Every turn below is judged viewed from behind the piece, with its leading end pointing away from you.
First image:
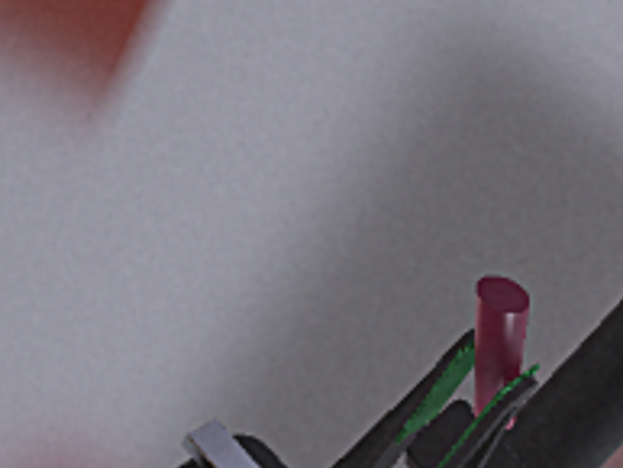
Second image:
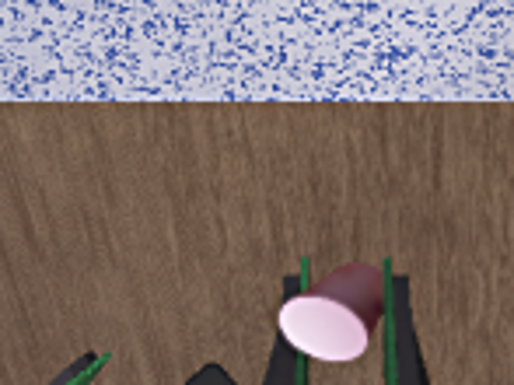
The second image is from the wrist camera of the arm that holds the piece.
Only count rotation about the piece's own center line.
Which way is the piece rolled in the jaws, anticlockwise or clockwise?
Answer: clockwise
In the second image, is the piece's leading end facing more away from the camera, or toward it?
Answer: away
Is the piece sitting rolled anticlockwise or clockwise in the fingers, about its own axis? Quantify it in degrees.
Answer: 22 deg clockwise
